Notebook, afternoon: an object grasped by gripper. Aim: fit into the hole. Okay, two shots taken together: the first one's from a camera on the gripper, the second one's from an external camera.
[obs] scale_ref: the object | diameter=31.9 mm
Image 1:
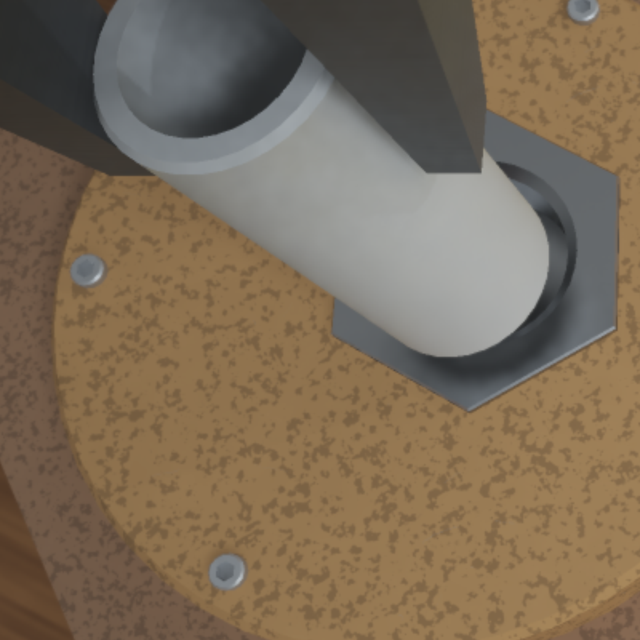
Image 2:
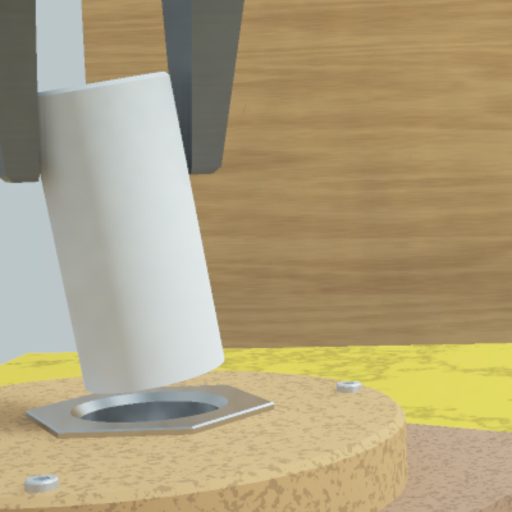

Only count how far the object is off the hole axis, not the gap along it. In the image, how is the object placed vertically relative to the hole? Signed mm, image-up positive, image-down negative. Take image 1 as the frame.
-6.3 mm

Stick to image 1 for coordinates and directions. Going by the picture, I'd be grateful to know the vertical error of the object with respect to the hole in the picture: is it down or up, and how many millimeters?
Down, 6.3 mm

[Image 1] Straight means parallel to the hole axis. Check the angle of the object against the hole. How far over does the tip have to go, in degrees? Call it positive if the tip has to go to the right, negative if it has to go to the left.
-8°

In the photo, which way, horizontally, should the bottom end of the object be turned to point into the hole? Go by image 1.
Left

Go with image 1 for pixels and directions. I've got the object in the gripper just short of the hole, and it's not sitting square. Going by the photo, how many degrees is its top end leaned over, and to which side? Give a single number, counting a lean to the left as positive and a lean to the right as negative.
8°
